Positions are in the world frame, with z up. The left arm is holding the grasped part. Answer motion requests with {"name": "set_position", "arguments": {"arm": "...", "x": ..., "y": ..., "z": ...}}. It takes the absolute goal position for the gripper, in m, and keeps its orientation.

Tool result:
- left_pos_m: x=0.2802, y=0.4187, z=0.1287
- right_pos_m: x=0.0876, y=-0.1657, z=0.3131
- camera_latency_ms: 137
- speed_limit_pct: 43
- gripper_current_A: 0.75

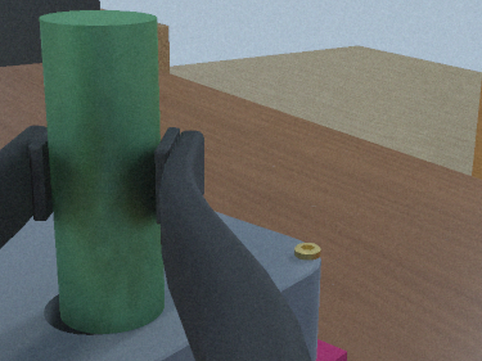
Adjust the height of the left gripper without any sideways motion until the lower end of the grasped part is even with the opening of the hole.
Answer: {"name": "set_position", "arguments": {"arm": "left", "x": 0.2802, "y": 0.4187, "z": 0.1285}}
